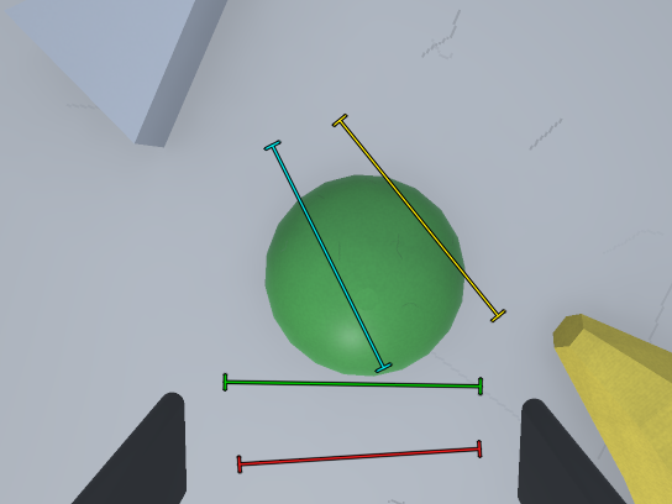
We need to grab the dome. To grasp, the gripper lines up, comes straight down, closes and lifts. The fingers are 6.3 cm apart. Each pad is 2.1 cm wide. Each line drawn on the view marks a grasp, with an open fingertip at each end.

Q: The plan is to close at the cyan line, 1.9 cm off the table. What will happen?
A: A finger hits the dome on the way in.
